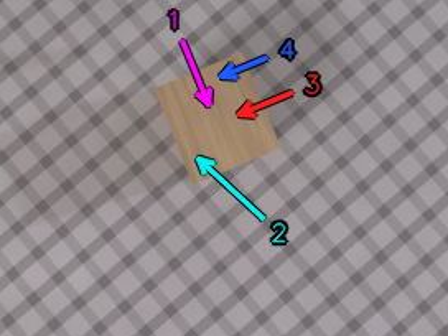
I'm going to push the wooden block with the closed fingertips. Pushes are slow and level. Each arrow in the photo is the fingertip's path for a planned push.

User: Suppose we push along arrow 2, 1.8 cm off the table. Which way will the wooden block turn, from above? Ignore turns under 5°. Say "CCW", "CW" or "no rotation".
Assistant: CW
